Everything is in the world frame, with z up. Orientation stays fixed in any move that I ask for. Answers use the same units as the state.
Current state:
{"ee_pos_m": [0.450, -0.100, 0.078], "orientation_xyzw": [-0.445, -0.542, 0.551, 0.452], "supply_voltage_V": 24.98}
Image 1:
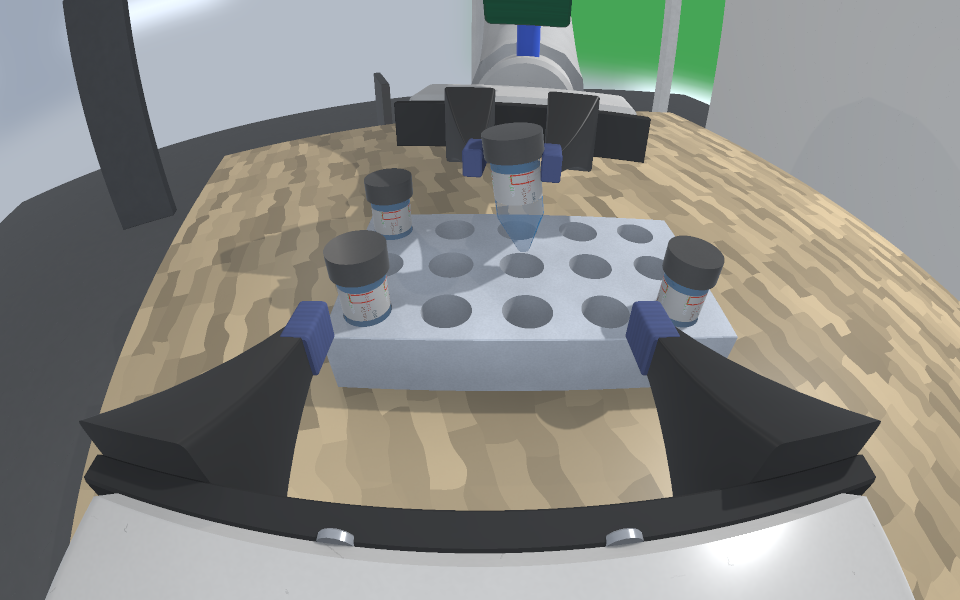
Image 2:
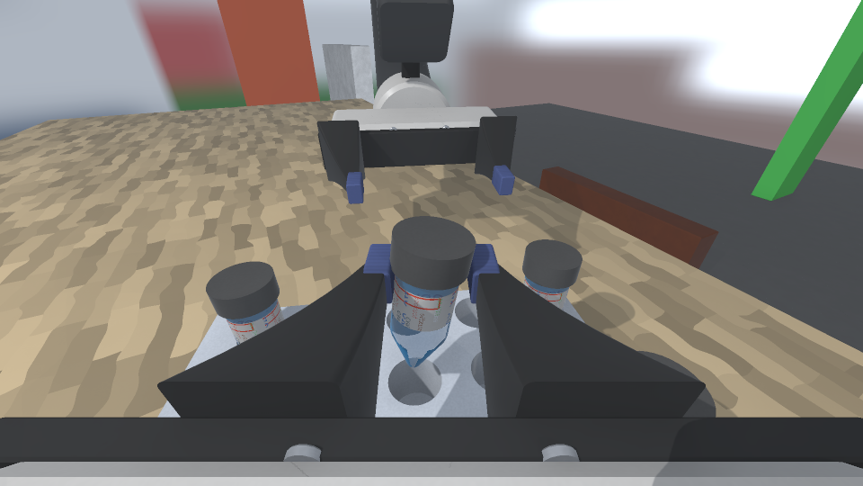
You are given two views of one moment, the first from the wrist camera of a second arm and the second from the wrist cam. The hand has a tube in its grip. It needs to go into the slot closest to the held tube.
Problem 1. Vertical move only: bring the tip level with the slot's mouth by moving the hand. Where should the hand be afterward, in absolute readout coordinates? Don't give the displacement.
[0.450, -0.100, 0.069]
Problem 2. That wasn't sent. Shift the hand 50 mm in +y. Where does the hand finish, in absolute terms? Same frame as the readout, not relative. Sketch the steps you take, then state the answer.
Now at [0.450, -0.100, 0.078]
Move by [0.000, 0.050, 0.000]
x: 0.450 + 0.000 = 0.450
y: -0.100 + 0.050 = -0.050
z: 0.078 + 0.000 = 0.078
Answer: [0.450, -0.050, 0.078]
